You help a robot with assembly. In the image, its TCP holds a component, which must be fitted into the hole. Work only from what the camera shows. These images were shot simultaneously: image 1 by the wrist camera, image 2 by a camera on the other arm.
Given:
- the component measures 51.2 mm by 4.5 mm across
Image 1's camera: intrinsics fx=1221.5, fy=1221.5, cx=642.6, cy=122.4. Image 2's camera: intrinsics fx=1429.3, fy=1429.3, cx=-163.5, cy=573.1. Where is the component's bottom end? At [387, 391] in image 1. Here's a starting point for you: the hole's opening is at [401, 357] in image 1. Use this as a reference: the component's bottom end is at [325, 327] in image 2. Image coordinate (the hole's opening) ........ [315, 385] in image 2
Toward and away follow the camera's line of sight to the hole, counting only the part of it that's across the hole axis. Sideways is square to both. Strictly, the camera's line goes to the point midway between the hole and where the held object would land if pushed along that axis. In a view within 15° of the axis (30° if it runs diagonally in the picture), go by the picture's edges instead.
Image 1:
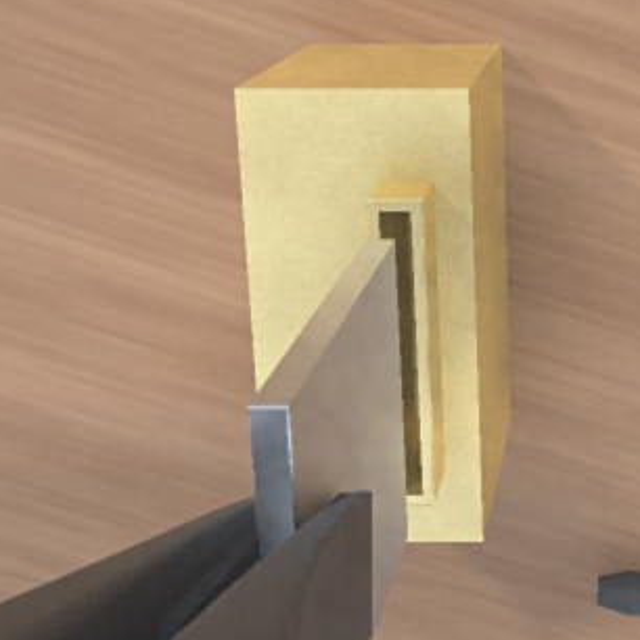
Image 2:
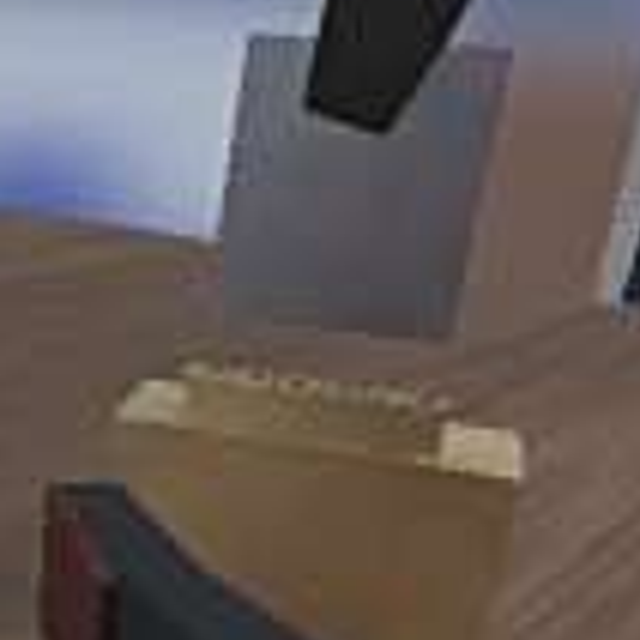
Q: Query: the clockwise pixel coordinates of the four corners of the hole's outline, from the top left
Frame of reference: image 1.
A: [378, 211], [410, 211], [423, 495], [392, 495]
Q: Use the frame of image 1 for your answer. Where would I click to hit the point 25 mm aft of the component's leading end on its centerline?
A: [351, 467]
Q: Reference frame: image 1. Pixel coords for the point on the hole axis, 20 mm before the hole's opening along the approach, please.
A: [376, 409]
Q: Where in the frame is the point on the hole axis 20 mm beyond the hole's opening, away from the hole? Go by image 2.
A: [332, 295]
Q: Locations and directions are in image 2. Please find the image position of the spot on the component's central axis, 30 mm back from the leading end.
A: [351, 186]
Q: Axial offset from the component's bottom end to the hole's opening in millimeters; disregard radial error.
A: 13 mm
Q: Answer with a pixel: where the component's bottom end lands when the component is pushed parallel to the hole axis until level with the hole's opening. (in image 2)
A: [314, 385]
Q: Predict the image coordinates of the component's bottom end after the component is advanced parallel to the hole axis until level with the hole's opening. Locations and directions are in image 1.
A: [403, 358]
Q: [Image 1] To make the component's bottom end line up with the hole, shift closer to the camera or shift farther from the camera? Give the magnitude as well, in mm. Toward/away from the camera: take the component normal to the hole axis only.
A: 0 mm
